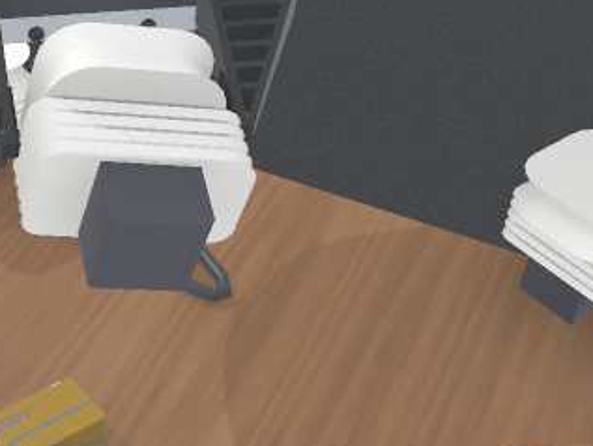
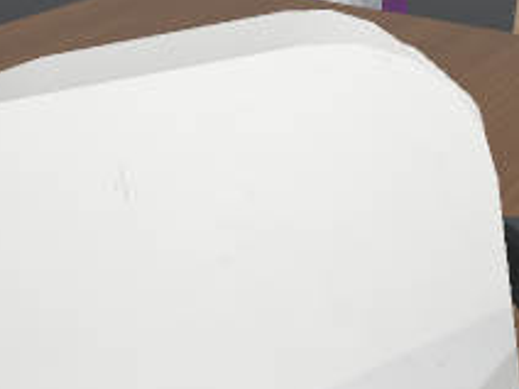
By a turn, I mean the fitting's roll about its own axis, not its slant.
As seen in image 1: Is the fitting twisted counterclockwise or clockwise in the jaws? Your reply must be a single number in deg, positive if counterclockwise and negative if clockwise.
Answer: -11
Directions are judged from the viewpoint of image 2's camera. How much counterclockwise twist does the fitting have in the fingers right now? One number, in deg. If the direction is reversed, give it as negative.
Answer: 11
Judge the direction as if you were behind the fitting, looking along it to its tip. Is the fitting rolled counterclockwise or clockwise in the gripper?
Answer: Counterclockwise
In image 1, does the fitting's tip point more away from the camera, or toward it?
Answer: Toward
